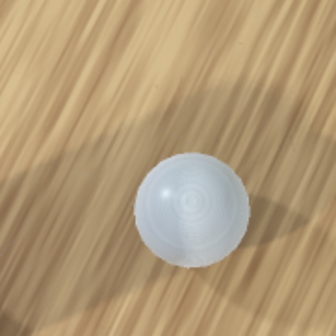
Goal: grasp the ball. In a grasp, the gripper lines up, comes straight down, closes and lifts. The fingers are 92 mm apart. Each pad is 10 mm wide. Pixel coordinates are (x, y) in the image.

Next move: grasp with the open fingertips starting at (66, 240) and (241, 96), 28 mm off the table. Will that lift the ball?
No
